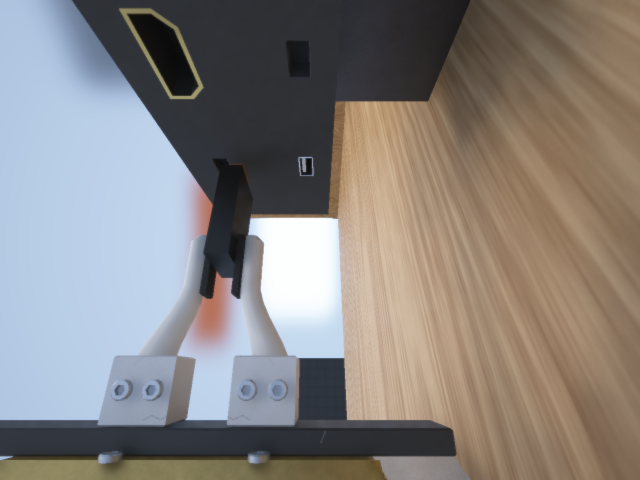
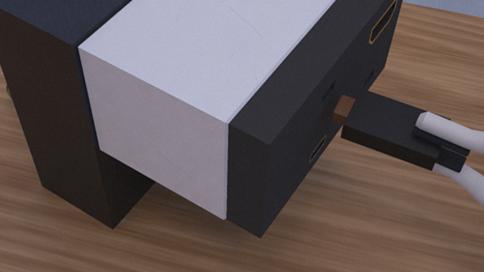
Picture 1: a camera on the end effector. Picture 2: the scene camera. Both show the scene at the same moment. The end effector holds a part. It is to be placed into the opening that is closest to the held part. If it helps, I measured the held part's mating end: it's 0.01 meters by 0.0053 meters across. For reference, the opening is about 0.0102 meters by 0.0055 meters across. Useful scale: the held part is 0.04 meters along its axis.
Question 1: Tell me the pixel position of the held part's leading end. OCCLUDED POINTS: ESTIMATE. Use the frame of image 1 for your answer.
[239, 171]
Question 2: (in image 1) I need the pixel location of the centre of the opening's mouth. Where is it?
[223, 166]
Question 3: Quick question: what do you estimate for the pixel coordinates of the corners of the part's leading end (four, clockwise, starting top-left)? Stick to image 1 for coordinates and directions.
[230, 163], [243, 163], [248, 179], [236, 179]
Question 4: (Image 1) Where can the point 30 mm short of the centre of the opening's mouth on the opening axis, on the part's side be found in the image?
[214, 236]
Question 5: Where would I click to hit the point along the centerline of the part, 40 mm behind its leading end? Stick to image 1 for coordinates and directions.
[224, 266]
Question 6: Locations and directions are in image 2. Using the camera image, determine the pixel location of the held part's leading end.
[336, 107]
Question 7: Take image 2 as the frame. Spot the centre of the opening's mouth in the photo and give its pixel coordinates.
[328, 93]
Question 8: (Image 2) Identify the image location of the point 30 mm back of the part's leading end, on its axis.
[414, 135]
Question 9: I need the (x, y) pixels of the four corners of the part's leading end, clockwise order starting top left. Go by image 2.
[342, 94], [340, 103], [331, 120], [333, 111]
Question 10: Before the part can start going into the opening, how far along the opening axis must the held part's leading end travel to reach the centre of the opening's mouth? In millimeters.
3.7 mm
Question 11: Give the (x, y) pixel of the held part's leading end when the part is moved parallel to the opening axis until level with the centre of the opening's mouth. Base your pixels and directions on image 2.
[328, 103]
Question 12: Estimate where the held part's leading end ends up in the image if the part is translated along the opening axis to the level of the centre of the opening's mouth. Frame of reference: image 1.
[240, 163]
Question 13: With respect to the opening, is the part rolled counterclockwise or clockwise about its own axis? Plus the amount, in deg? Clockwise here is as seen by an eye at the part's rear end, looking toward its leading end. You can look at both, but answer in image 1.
counterclockwise, 0.2°
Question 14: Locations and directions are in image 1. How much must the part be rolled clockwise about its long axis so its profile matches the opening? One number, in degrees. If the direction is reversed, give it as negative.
0.2
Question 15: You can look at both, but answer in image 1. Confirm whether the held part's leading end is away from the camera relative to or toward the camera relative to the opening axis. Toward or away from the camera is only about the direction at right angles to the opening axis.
toward
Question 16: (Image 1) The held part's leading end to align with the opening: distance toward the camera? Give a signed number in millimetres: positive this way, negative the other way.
-4.3
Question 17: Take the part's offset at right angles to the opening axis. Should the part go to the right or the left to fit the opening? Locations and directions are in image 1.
It should go to the left.
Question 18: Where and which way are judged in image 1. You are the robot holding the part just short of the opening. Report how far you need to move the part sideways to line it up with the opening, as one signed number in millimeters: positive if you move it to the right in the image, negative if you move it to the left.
-6.4 mm
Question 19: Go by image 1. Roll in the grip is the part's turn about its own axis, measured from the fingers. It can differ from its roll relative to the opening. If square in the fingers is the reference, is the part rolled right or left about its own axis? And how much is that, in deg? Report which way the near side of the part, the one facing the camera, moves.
0.0°
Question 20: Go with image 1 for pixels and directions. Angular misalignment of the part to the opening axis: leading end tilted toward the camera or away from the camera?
away
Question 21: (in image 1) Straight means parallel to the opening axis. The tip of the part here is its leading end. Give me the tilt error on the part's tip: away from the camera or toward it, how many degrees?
Away from the camera, 7.3°
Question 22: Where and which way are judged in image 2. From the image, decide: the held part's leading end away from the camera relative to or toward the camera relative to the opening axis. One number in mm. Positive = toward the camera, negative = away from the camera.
-6.9
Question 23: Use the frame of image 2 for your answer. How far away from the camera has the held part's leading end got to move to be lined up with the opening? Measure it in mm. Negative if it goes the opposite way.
-6.9
